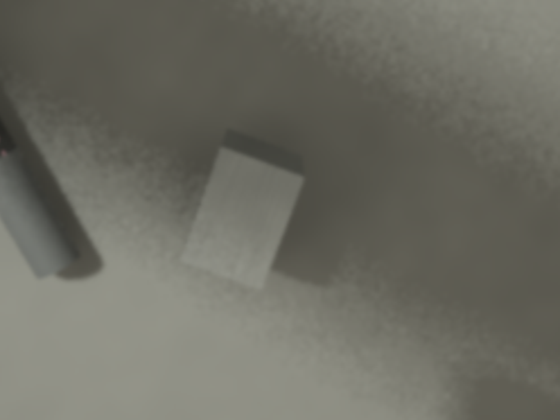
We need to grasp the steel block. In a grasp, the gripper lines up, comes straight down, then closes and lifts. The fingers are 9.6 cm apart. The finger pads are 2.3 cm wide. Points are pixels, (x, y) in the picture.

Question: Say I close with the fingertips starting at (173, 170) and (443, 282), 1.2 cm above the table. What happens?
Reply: It's held firmly, and lifts cleanly.
